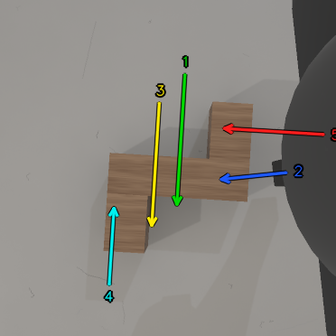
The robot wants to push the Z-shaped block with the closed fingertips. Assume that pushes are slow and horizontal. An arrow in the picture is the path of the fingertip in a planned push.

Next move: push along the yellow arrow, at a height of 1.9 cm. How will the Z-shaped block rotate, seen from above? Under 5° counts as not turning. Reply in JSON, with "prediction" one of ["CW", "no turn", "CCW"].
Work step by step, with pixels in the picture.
The push goes from [159, 103] to [151, 225].
In the picture, it goes mostly down.
The center of mass is at [178, 177].
The push's line passes left of the center of mass.
Pushing down, left of the center of mass, turns it counterclockwise.
Answer: {"prediction": "CCW"}
